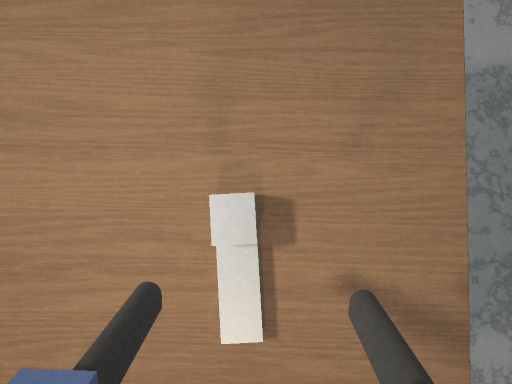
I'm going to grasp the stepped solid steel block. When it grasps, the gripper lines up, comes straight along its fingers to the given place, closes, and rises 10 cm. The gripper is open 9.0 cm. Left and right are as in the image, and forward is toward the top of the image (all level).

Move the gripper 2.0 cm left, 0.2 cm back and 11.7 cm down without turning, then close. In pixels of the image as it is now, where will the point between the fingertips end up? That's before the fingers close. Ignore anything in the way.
(234, 260)

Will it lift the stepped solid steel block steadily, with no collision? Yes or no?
Yes

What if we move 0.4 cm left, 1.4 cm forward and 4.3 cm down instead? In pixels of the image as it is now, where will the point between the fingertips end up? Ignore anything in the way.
(248, 256)

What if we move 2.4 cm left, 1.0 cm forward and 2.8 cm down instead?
(214, 267)

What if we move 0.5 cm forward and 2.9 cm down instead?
(255, 277)

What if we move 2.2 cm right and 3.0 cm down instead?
(293, 285)
